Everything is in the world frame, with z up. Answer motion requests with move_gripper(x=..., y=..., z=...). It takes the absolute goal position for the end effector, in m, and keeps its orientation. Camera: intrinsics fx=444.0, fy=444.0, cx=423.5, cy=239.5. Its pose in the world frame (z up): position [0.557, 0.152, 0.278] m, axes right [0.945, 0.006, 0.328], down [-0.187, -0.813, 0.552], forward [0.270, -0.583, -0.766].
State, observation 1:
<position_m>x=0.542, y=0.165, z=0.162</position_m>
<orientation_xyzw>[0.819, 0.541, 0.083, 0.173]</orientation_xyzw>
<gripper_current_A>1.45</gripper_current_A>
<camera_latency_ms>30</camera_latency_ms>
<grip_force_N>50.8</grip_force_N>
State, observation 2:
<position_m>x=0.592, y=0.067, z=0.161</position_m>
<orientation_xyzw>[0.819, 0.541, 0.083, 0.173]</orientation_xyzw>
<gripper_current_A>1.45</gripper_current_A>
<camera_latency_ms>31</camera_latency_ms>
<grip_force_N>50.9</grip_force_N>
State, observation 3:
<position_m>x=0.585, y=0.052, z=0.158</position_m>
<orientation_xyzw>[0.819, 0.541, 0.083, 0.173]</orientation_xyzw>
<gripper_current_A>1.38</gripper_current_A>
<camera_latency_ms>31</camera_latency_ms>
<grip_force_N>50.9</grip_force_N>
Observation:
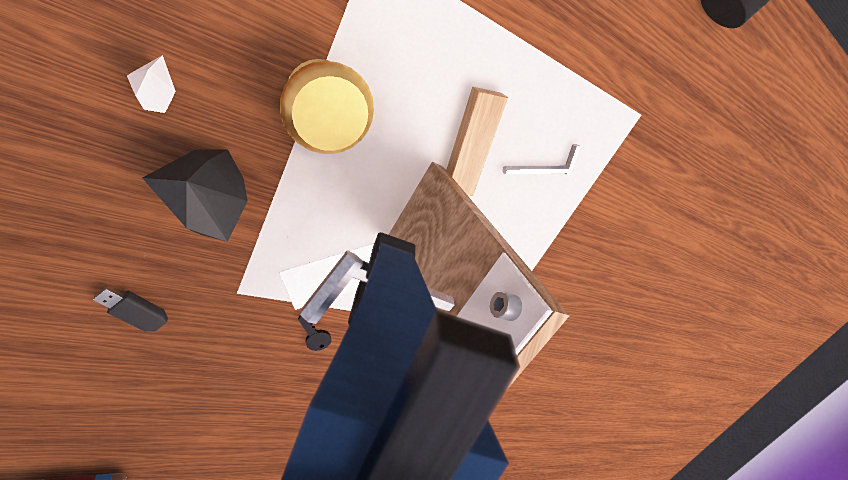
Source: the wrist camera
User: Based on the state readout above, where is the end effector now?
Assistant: x=0.585, y=0.052, z=0.158

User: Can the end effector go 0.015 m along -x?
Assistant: move_gripper(x=0.570, y=0.052, z=0.158)

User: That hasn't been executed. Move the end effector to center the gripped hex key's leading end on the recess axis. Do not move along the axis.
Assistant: move_gripper(x=0.585, y=0.052, z=0.148)
